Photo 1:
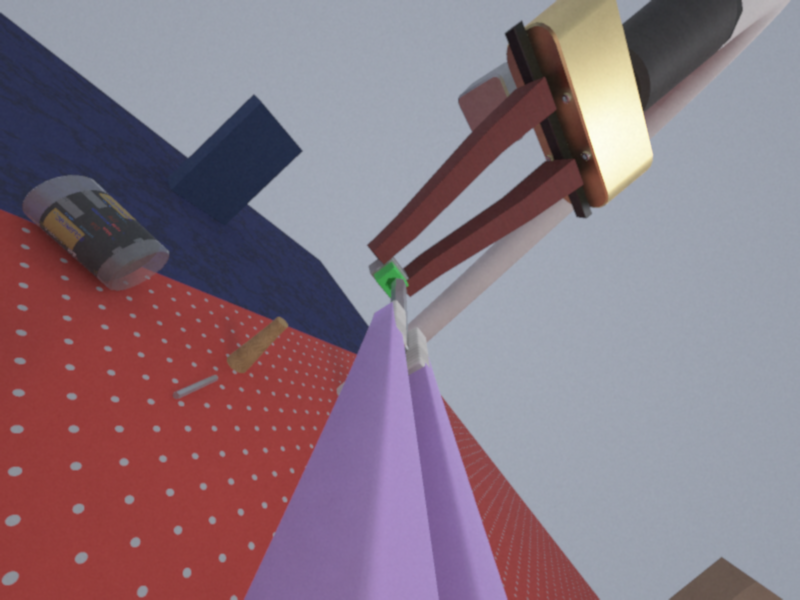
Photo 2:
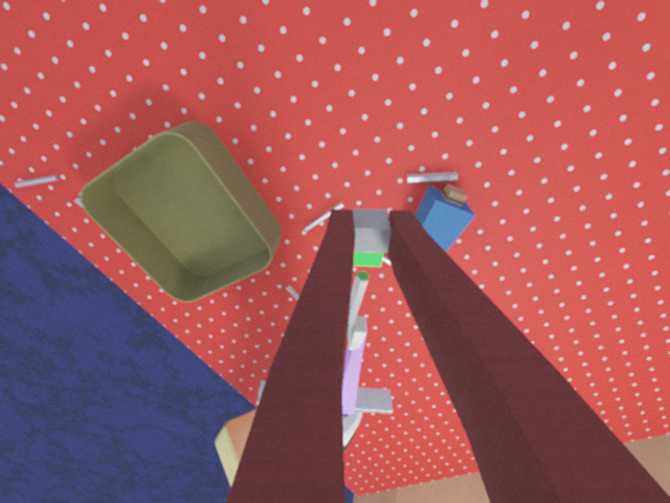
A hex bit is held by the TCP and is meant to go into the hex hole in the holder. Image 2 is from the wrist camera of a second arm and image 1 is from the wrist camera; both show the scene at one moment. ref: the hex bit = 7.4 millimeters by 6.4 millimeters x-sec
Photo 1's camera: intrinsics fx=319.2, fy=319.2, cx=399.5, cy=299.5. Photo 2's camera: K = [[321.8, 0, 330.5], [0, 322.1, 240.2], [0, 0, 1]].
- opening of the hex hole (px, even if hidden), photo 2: (366, 258)
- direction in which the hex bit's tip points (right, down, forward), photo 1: [0.00, -0.43, 0.91]
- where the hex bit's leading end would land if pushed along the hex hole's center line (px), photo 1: (396, 278)
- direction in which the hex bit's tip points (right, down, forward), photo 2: [0.12, -0.70, -0.70]
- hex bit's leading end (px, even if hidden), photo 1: (398, 284)
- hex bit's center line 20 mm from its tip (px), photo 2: (355, 298)
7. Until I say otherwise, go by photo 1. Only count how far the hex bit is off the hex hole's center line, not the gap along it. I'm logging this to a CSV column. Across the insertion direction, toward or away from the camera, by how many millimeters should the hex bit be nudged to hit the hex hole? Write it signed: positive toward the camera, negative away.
-2.1
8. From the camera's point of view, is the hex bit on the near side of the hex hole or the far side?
The near side.
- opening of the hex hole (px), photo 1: (392, 283)
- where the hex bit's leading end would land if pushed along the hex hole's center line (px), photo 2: (364, 263)
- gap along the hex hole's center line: 8.1 mm
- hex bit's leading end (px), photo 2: (363, 275)
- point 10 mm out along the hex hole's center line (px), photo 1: (395, 291)
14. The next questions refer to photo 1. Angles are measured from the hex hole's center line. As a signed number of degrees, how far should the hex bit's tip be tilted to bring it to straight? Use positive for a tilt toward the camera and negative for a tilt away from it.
+4°
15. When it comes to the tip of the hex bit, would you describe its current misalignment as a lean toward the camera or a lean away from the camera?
Away
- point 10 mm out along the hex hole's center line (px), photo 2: (364, 273)
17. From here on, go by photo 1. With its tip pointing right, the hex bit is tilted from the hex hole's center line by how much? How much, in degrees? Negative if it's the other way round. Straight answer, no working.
9
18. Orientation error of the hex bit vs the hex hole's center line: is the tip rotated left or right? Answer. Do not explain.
right
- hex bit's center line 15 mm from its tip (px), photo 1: (398, 296)
